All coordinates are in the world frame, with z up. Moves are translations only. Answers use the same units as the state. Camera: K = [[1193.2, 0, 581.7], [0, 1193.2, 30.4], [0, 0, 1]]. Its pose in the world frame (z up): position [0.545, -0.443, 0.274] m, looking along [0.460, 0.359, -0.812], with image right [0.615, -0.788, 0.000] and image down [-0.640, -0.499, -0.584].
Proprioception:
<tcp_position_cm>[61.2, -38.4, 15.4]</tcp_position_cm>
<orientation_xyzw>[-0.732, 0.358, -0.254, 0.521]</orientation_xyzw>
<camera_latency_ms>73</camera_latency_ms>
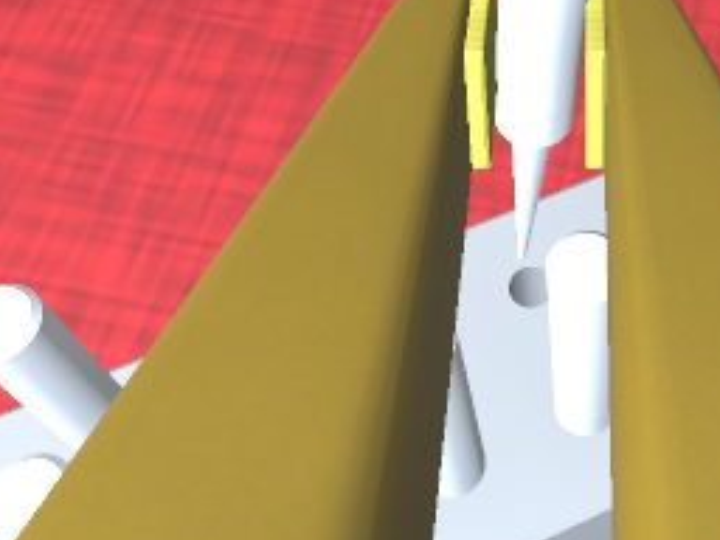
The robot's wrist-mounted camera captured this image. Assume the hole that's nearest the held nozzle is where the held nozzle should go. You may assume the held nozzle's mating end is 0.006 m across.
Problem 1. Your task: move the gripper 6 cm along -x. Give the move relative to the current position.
[-6.0, 0.0, 0.0]
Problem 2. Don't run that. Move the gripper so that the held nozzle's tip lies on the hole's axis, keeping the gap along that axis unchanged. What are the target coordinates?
[61.7, -38.0, 15.4]
